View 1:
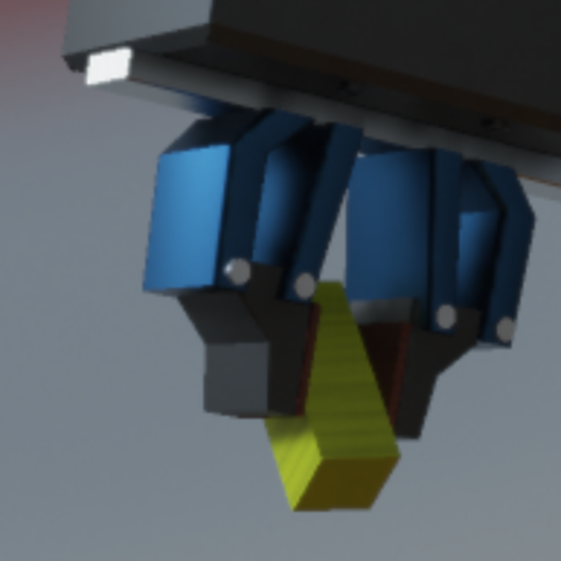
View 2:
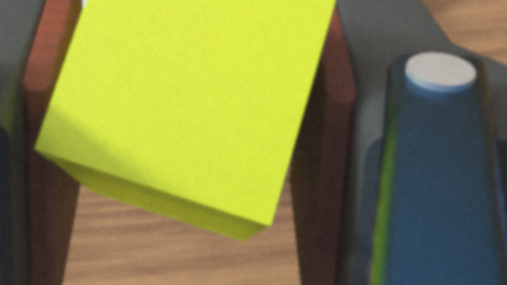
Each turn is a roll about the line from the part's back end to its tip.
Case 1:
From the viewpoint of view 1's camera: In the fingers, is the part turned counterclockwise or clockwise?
Counterclockwise
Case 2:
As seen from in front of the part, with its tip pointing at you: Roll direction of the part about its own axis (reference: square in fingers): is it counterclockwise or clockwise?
Counterclockwise
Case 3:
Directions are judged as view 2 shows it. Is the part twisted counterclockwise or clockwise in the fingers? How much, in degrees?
Clockwise, 15°
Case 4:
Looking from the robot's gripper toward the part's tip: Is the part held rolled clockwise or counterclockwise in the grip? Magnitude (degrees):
Clockwise, 15°
